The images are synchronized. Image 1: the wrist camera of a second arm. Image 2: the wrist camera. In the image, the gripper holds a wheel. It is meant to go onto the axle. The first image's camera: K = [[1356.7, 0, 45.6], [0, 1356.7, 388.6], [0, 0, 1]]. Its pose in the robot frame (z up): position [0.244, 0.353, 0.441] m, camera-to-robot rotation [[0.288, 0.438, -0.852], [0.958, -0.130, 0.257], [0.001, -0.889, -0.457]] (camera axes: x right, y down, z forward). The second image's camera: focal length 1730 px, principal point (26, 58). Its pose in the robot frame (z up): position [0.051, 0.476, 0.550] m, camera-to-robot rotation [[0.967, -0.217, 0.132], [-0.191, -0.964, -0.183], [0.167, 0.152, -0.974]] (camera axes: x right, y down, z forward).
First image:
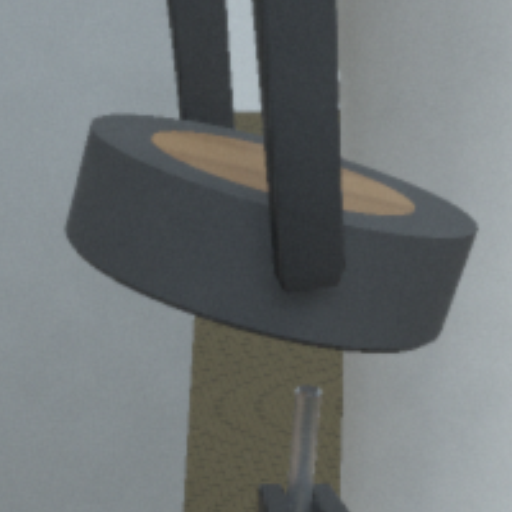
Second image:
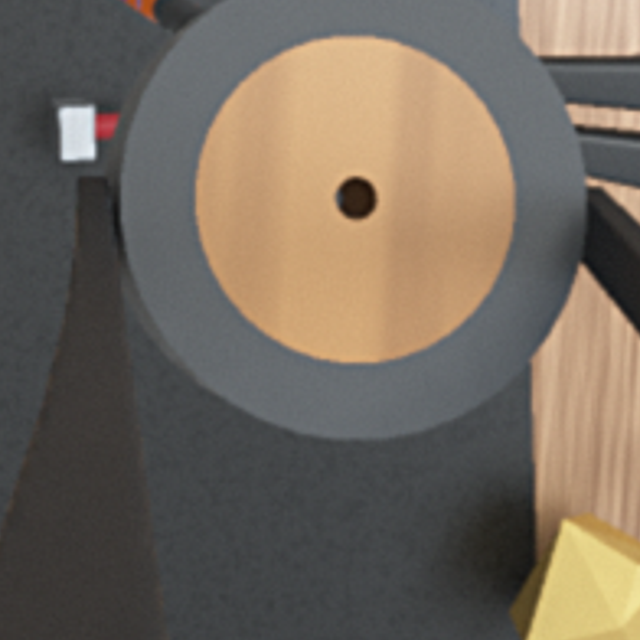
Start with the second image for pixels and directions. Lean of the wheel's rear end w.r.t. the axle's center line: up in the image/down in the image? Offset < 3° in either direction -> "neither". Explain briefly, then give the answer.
Leading end at (321, 198)
10 mm back along its center line: (346, 198)
If it were straight, that would be at (349, 221)
The difference has a component of 22.4 px up in the image
At about 9.62 px/mm, that's 22.4 / 9.62 = 2.3 mm
Its rear end leans asin(2.3 / 10) = 13° that way, so its leading end points down in the image
Answer: up
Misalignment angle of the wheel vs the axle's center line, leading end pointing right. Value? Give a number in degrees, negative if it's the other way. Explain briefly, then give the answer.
Leading end at (321, 198)
10 mm back along its center line: (346, 198)
If it were straight, that would be at (349, 221)
The difference has a component of 3.0 px left
At about 9.58 px/mm, that's 3.0 / 9.58 = 0.3 mm
Its rear end leans asin(0.3 / 10) = 2° that way, so its leading end points right
Answer: 2
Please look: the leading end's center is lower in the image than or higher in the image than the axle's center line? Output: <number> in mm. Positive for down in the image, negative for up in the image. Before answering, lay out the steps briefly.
Leading end at (321, 198), axle at (336, 112)
Gap along the axis ≈ 12.7 mm
Pushed straight on, it lands at (289, 173)
Its miss has a component of 60.2 px down in the image
Scale that way ≈ 8.59 px/mm
Offset = 60.2 / 8.59 = 7.0 mm
Answer: 7.0
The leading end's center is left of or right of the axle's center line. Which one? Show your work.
Leading end at (321, 198), axle at (336, 112)
Gap along the axis ≈ 12.7 mm
Pushed straight on, it lands at (289, 173)
Its miss has a component of 45.5 px left
Scale that way ≈ 8.53 px/mm
Offset = 45.5 / 8.53 = 5.3 mm
Answer: left
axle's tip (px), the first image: (308, 388)
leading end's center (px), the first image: (249, 279)
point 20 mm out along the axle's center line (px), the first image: (322, 234)
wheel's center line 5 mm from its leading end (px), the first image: (261, 240)
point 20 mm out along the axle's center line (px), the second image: (393, 147)
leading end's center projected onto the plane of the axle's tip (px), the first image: (243, 373)
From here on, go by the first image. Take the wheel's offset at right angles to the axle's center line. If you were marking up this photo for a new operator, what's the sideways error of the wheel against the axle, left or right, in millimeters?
Left, 8.2 mm
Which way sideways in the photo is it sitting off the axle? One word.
left
